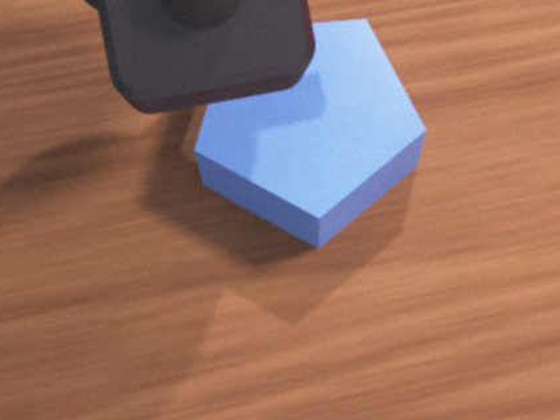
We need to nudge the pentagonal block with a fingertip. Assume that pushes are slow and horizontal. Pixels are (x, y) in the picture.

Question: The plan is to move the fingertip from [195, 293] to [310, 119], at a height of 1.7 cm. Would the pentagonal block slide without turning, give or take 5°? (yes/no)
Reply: yes
